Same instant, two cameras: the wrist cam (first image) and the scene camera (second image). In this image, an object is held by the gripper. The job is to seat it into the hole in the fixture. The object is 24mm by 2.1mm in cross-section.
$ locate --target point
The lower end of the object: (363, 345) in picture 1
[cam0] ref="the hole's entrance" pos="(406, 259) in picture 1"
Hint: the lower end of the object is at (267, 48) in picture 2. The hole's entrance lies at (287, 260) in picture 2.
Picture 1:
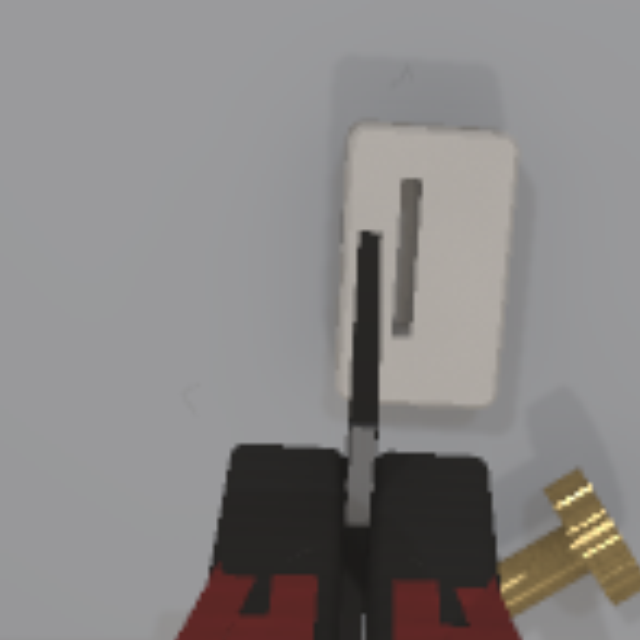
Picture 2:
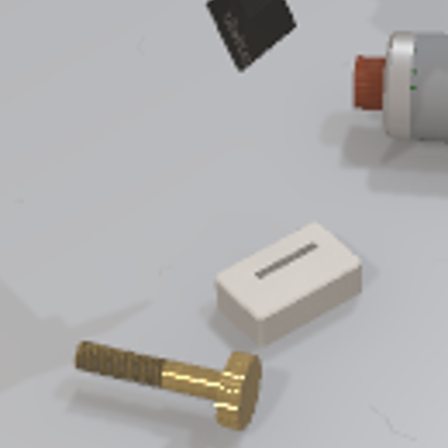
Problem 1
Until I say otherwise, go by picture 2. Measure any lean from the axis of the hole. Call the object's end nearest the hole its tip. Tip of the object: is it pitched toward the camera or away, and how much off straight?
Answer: Away, 9°

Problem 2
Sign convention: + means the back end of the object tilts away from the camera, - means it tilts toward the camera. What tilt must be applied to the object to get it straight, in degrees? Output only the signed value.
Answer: +9

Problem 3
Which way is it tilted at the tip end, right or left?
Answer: right

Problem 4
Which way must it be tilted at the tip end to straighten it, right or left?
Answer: left

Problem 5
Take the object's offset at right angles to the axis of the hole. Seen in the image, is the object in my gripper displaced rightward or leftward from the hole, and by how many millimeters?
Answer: Leftward, 2.7 mm

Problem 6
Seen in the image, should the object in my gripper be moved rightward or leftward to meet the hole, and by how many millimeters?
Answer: Rightward, 2.7 mm

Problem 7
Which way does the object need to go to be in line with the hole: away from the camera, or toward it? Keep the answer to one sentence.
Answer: It needs to go toward the camera.

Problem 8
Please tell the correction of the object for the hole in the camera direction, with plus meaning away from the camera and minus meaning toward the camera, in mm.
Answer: -9.9 mm
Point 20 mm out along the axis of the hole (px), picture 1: (415, 279)
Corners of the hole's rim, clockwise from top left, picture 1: (401, 178), (422, 179), (411, 337), (391, 336)
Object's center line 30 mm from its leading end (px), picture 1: (355, 540)
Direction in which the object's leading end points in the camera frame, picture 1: [0.00, -0.58, 0.81]
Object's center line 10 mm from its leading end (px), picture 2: (258, 27)
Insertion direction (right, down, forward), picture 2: [0.06, 0.82, 0.57]
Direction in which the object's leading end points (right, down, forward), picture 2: [0.33, 0.68, 0.66]
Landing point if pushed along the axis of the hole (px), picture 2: (278, 240)
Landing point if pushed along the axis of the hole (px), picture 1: (347, 234)

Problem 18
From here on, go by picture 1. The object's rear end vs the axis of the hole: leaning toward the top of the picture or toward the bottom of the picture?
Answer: Down

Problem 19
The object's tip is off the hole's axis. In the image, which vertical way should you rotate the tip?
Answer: Down
